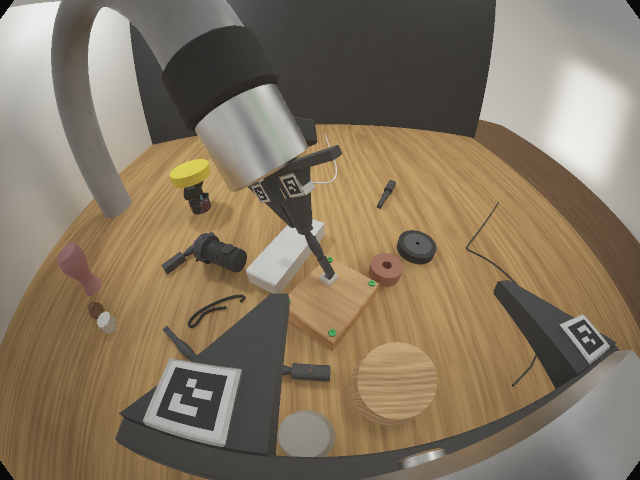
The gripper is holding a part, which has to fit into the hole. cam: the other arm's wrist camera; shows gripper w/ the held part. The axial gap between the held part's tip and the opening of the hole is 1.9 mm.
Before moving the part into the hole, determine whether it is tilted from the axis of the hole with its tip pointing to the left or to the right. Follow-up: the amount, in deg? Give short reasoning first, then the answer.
Tip at (330, 274)
30 mm back along its center line: (315, 248)
If it were straight, that would be at (332, 250)
The difference has a component of 16.5 px to the left
At about 1.24 px/mm, that's 16.5 / 1.24 = 13.3 mm
Its top leans asin(13.3 / 30) = 26° that way, so its tip points to the right
Answer: 26° right

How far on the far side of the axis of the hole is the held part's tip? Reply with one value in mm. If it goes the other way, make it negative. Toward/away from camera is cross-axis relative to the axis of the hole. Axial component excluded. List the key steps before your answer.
Tip at (330, 274), hole at (328, 276)
Gap along the axis ≈ 1.9 mm
Pushed straight in, it lands at (330, 276)
Its miss has a component of 0.1 px further from the camera
Scale that way ≈ 0.88 px/mm
Offset = 0.1 / 0.88 = 0.1 mm
Answer: 0.1

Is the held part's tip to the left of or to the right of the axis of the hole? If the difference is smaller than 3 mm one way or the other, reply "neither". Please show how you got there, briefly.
Tip at (330, 274), hole at (328, 276)
Gap along the axis ≈ 1.9 mm
Pushed straight in, it lands at (330, 276)
Its miss has a component of 2.0 px to the right
Scale that way ≈ 1.12 px/mm
Offset = 2.0 / 1.12 = 1.8 mm
Answer: neither

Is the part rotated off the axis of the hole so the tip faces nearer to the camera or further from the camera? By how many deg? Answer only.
12° nearer

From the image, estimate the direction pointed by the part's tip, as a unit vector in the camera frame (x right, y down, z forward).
[0.43, 0.79, 0.43]

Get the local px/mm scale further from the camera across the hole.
0.9
